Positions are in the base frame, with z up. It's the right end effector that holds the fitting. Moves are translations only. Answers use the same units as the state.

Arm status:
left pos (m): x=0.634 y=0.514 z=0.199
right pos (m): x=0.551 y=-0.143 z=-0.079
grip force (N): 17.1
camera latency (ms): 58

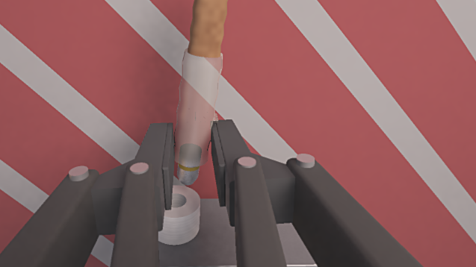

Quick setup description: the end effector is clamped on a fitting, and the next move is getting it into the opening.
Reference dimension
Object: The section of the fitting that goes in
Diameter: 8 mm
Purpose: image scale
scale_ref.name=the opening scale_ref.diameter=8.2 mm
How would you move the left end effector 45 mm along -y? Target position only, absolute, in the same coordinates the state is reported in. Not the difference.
x=0.634 y=0.469 z=0.199
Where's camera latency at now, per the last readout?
58 ms
